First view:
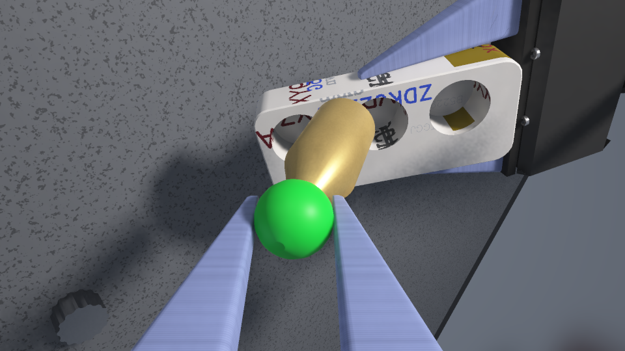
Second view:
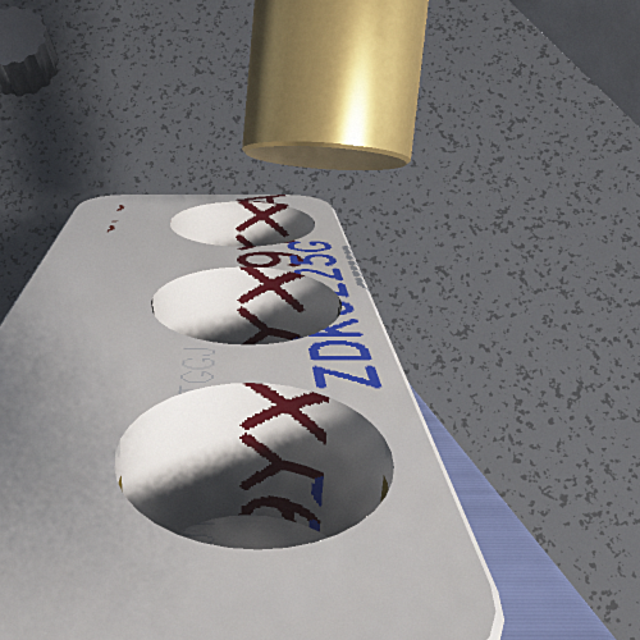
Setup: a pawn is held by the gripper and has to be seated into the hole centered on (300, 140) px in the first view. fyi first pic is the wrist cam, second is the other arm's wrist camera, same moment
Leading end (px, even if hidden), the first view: (344, 126)
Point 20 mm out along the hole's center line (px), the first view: (301, 166)
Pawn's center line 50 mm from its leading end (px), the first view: (300, 206)
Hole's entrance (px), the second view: (242, 222)
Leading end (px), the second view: (325, 159)
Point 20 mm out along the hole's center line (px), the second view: (243, 105)
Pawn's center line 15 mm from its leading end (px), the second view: (335, 51)
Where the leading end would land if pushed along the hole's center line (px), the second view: (319, 261)
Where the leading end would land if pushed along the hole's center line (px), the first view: (340, 108)
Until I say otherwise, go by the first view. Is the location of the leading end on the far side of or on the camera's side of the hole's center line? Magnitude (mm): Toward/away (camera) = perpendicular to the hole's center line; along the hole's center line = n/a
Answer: Camera's side, 13.2 mm
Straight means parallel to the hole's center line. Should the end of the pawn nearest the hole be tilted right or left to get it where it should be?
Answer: left
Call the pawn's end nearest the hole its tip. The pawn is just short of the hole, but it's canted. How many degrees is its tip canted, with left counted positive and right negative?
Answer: -20°
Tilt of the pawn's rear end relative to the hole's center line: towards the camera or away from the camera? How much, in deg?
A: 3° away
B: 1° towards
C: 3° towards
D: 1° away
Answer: C
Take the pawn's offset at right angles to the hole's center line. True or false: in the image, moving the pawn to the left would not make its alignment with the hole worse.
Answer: True
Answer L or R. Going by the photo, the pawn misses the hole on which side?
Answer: R
